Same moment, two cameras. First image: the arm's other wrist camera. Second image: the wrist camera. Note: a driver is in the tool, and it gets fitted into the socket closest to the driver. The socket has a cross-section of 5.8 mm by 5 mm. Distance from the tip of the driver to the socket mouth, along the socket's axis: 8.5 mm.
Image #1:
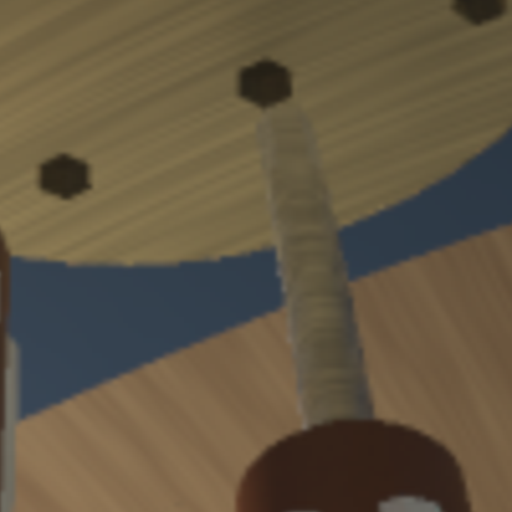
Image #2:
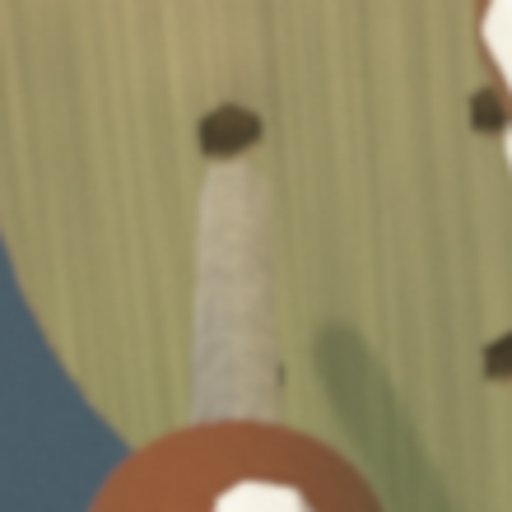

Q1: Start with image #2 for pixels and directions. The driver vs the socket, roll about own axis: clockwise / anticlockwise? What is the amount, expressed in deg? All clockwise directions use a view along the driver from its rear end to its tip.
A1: 22° clockwise

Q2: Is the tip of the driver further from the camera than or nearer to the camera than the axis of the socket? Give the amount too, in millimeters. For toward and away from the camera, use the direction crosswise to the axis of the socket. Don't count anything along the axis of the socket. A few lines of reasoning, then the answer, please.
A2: Image #2: tip at (234, 188), socket at (230, 135)
Image #1: tip at (283, 123), socket at (265, 83)
Let g be the gap along the axis, d the offset away from image #2's camera, and s the offset to the right in image #2
s ≈ 0.0 mm
In image #2 it looks 3.9 mm out along the axis: 0.38 g + 0.92 d = 3.9
In image #1 it looks 3.9 mm out along the axis: 0.48 g - 0.22 d - 0.85 s = 3.9
Solving: g = 8.5 mm, d = 0.7 mm
Answer: 0.7 mm further

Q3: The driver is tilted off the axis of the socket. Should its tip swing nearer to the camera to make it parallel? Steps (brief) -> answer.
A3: Tip at (234, 188)
30 mm back along its center line: (236, 391)
If it were straight, that would be at (252, 404)
The difference has a component of 13.5 px nearer to the camera
At about 15.55 px/mm, that's 13.5 / 15.55 = 0.9 mm
Its rear end leans asin(0.9 / 30) = 2° that way, so its tip points further from the camera
Answer: Yes

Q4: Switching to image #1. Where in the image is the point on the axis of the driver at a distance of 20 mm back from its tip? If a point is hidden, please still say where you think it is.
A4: (309, 254)

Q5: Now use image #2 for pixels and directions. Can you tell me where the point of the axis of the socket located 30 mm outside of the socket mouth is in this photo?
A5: (245, 321)

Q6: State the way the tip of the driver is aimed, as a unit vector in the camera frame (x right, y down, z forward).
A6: [0.02, -0.24, 0.97]

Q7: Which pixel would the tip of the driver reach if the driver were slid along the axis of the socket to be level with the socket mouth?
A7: (231, 144)

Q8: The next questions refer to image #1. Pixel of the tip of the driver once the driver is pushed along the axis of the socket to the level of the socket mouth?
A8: (272, 81)
